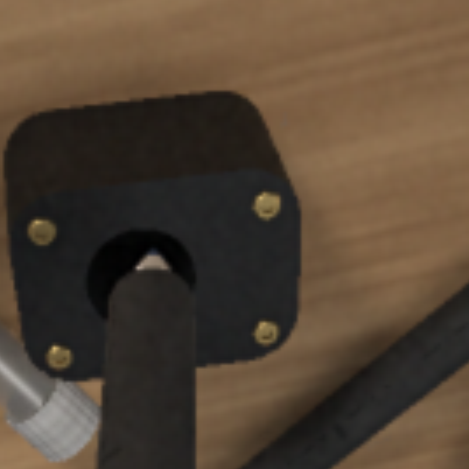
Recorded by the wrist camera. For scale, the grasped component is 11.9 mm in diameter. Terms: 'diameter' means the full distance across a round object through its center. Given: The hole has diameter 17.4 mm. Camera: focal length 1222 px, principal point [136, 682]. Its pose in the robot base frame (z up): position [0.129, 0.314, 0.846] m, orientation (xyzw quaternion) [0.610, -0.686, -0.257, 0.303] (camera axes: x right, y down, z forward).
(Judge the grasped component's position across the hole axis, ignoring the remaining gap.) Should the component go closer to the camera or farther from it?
Farther

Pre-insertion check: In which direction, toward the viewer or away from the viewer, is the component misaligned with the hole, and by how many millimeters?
Toward the viewer, 9 mm

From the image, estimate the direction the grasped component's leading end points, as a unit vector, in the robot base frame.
[0.01, -0.13, -0.99]

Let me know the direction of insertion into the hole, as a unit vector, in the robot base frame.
[0.00, 0.00, -1.00]

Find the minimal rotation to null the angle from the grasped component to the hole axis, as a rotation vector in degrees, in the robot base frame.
[8, 1, 0]

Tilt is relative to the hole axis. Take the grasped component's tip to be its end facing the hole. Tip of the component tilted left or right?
Right

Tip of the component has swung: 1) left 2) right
2

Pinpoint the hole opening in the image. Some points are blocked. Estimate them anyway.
[140, 281]

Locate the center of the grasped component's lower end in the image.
[153, 253]

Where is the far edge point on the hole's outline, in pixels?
[151, 328]

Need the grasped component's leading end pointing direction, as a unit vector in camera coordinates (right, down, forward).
[0.03, -0.74, 0.67]

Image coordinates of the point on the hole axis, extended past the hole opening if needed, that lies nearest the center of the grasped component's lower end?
[147, 312]

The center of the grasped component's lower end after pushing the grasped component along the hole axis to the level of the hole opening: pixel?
[146, 223]

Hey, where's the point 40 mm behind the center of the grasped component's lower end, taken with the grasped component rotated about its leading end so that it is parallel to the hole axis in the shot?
[189, 409]
